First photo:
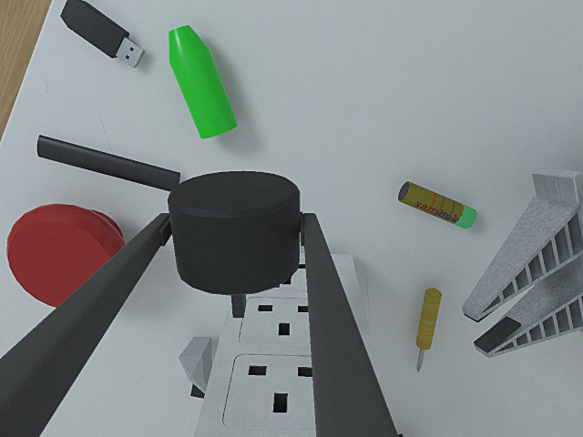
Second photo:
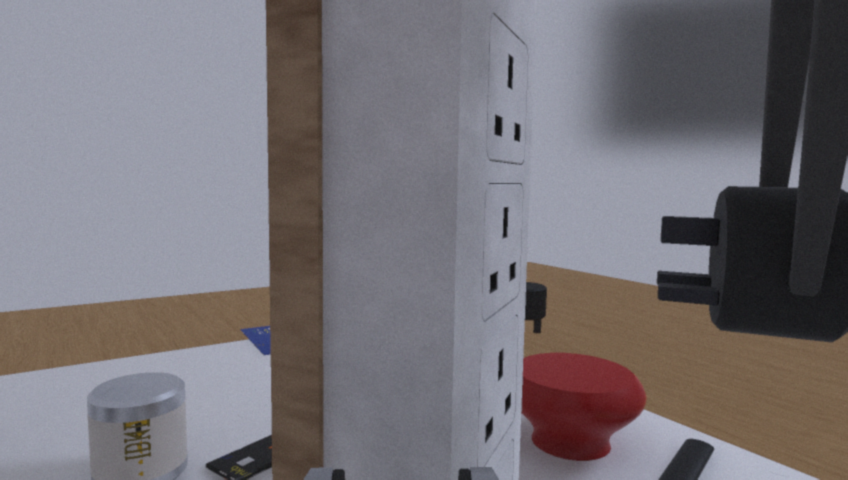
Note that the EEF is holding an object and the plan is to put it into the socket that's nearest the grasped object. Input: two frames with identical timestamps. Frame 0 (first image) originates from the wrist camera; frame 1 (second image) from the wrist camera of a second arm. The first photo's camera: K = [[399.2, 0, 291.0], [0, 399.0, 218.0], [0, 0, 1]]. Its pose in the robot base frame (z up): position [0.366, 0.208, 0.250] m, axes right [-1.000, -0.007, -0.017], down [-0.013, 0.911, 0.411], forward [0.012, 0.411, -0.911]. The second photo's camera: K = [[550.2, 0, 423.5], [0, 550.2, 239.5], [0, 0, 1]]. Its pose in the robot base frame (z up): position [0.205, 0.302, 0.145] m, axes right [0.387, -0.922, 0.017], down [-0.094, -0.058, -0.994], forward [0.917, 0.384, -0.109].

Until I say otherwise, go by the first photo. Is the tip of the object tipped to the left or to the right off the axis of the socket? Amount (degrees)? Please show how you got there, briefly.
Tip at [242, 299]
30 mm back along its center line: [237, 229]
If it were straight, that would be at [239, 229]
The difference has a component of 2.0 px to the left
At about 2.86 px/mm, that's 2.0 / 2.86 = 0.7 mm
Its tail end leans asin(0.7 / 30) = 1° that way, so its tip points to the right
Final answer: Right, 1 deg
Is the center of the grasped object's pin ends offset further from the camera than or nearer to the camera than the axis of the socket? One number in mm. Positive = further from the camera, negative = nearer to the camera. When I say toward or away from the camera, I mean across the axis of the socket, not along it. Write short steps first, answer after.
The first photo: tip at [242, 299], socket at [281, 388]
The second photo: tip at [659, 253], socket at [504, 246]
Let g be the gap along the axis, d the offset away from the first photo's camera, and s the offset to the right in the first photo
s ≈ -15.3 mm
In the first photo it looks 31.1 mm out along the axis: 0.68 g + 0.73 d + 0.04 s = 31.1
In the second photo it looks 46.9 mm out along the axis: 0.97 g + 0.05 d - 0.25 s = 46.9
Solving: g = 44.3 mm, d = 2.2 mm
Final answer: 2.2
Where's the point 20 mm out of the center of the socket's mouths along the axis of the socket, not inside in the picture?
[281, 351]
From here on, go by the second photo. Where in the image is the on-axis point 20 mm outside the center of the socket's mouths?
[570, 250]
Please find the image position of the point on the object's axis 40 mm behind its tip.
[815, 263]
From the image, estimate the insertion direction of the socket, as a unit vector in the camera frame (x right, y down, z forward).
[-0.92, -0.06, 0.40]
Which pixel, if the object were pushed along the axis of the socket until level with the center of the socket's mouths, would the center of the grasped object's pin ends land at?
[516, 244]
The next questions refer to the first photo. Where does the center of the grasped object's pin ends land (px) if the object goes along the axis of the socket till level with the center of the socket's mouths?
[245, 385]
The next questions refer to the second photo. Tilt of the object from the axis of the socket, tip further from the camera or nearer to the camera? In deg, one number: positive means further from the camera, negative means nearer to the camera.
-1
